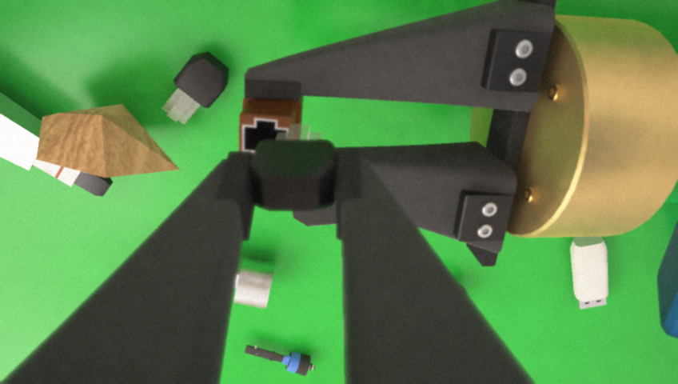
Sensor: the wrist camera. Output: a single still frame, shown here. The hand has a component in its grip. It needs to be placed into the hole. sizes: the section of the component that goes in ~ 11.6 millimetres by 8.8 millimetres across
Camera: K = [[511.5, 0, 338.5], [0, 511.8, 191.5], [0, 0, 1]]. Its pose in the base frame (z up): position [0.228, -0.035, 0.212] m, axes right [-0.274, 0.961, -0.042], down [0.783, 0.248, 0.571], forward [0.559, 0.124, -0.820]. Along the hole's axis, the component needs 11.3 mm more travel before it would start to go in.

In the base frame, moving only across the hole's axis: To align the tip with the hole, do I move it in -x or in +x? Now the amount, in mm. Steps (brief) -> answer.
Move right ≈ -9.7 mm, along [0.02, 1.00, 0.00]
Move away from the camera ≈ 5.7 mm, along [0.98, -0.02, 0.20]
x: -9.7 × 0.02 + 5.7 × 0.98 = 5.4 mm
Answer: +x, 5.4 mm
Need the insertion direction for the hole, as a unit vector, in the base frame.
[0.20, 0.00, -0.98]
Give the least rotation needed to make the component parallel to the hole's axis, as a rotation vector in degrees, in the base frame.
[0, 0, 0]
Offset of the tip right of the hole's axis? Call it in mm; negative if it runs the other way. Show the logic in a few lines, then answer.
Tip at [300, 143], hole at [265, 140]
Gap along the axis ≈ 11.3 mm
Pushed straight in, it lands at [302, 131]
Its miss has a component of 33.9 px right
Scale that way ≈ 3.51 px/mm
Offset = 33.9 / 3.51 = 9.7 mm
Answer: 9.7
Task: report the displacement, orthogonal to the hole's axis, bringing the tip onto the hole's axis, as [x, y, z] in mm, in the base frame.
[5.4, -9.8, 1.1]
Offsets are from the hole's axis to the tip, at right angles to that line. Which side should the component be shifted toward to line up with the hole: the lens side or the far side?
the far side
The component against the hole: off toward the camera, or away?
toward the camera
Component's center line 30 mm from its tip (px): [291, 189]
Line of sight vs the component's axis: 19 degrees
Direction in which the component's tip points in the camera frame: [0.00, -0.41, 0.91]
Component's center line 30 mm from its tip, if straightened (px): [292, 188]
